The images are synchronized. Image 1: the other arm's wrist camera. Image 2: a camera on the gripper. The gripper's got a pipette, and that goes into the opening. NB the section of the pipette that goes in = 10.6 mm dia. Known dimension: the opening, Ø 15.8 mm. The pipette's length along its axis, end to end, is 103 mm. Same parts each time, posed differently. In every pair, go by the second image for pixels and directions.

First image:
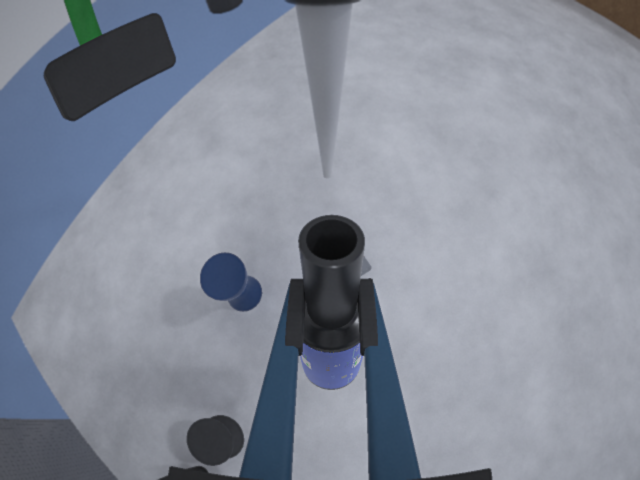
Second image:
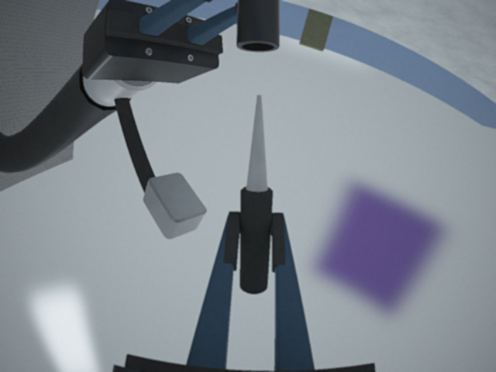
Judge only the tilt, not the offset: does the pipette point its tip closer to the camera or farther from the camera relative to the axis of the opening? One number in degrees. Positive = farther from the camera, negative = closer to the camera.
0.0

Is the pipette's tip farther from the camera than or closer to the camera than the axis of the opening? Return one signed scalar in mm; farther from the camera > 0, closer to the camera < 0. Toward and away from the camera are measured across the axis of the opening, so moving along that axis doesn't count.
-2
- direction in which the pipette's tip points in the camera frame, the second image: [0.02, -0.97, -0.25]

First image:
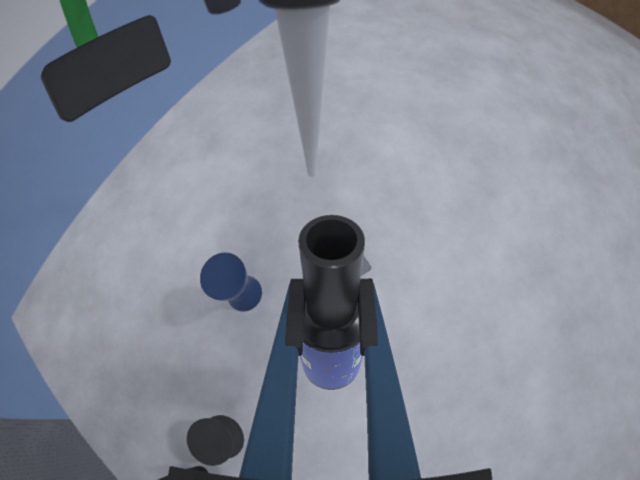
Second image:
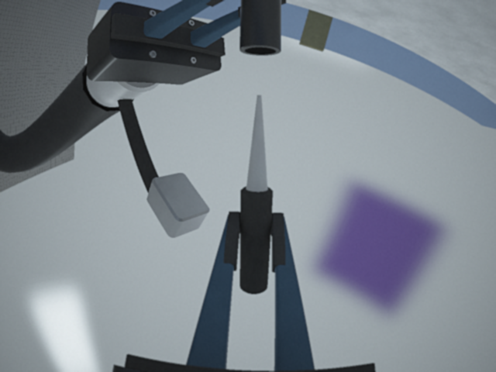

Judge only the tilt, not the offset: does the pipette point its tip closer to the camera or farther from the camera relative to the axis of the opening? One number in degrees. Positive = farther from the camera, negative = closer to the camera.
0.0

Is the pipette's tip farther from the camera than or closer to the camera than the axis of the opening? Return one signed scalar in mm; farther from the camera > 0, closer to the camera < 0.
-6
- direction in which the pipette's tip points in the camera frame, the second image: [0.02, -0.97, -0.25]

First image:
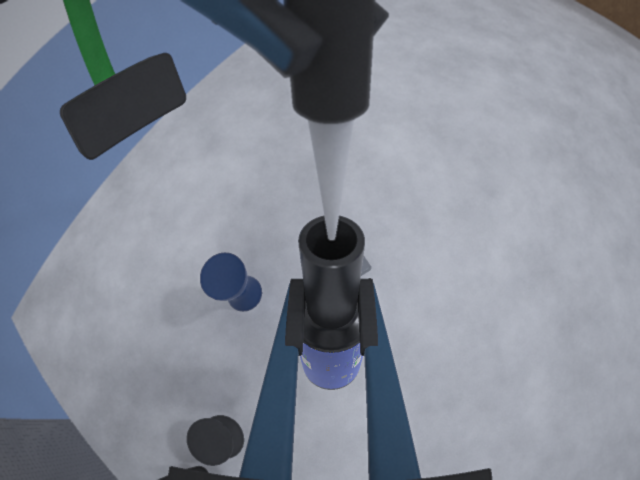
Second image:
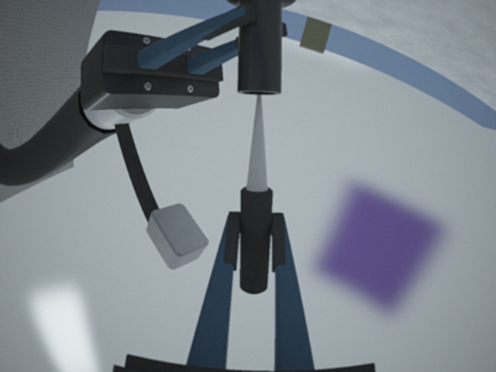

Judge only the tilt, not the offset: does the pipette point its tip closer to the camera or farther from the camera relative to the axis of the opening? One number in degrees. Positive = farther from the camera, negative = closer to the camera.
0.0

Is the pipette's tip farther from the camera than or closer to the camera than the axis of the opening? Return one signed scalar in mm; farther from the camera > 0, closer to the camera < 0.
0
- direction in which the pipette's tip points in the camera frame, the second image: [0.02, -0.97, -0.25]

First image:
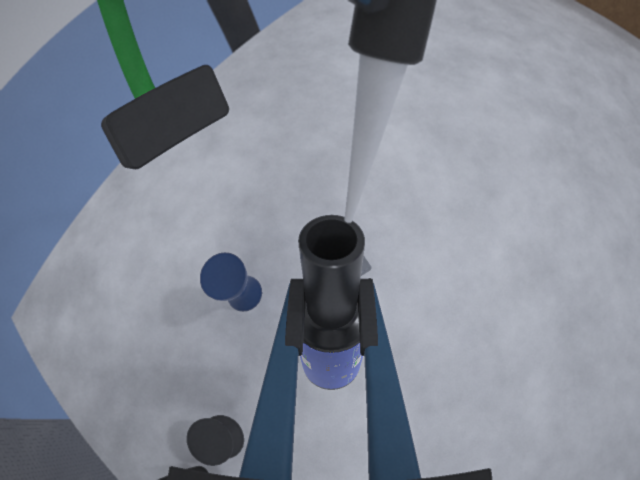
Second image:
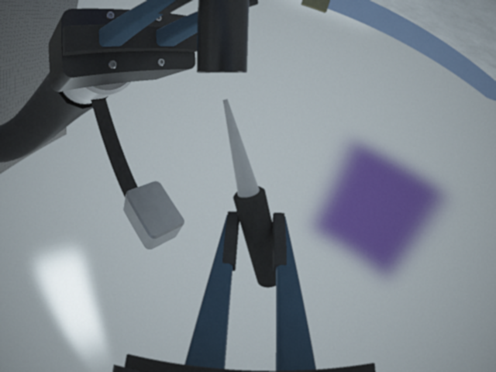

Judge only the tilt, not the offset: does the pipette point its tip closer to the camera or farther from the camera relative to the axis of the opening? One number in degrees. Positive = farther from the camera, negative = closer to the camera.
1.7

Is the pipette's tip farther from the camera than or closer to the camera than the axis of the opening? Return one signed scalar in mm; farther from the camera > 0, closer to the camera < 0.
5
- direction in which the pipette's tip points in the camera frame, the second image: [-0.23, -0.90, -0.38]

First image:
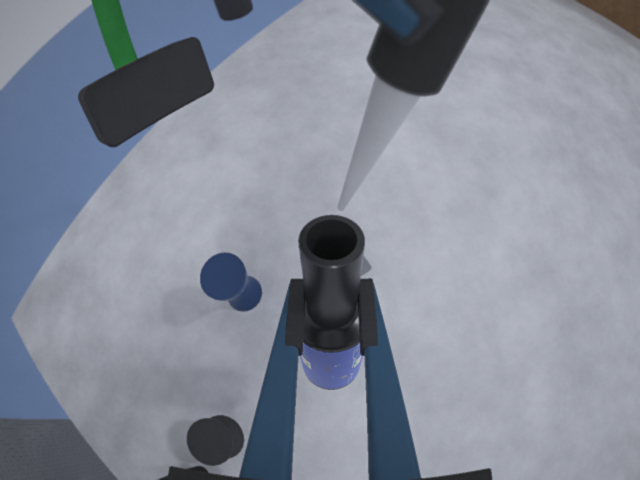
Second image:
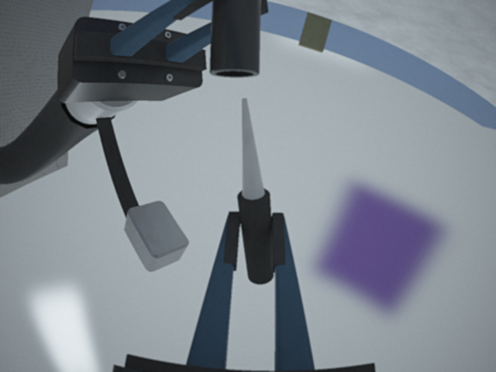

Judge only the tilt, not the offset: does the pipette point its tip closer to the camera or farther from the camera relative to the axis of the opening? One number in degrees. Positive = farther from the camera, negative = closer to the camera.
-14.4

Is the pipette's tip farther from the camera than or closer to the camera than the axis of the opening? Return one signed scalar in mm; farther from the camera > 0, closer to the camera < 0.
0
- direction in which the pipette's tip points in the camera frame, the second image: [-0.09, -0.87, -0.48]
